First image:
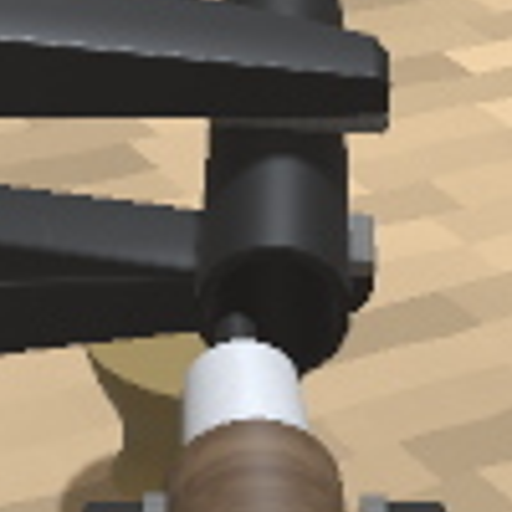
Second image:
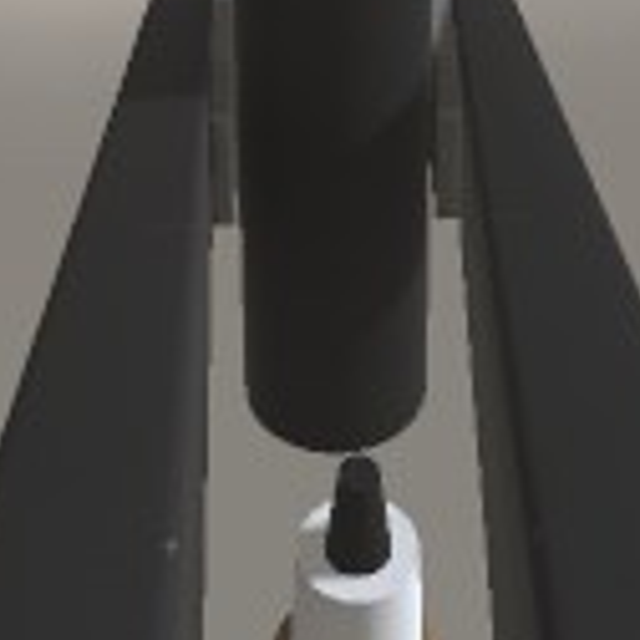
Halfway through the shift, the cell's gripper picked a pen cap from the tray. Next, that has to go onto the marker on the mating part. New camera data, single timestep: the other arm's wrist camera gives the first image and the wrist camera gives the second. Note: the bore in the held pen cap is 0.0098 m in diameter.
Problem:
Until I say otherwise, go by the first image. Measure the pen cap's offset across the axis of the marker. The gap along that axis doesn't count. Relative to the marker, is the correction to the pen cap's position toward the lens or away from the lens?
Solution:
Toward the lens

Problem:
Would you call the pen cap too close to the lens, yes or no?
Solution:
No

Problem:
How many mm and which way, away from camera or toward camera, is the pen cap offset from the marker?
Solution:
2 mm away from the camera.

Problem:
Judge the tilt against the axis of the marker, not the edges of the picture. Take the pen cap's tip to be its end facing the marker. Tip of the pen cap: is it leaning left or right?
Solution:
Left.

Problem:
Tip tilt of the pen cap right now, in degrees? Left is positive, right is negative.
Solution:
+5°

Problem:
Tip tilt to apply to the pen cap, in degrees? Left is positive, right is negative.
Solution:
-5°

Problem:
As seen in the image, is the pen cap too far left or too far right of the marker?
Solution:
Too far right
